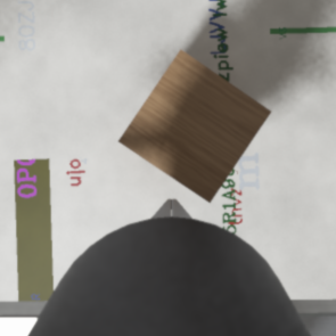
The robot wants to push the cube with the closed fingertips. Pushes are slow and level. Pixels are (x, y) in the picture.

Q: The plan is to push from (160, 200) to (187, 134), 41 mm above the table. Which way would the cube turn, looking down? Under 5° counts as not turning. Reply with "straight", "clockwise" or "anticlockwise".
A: straight
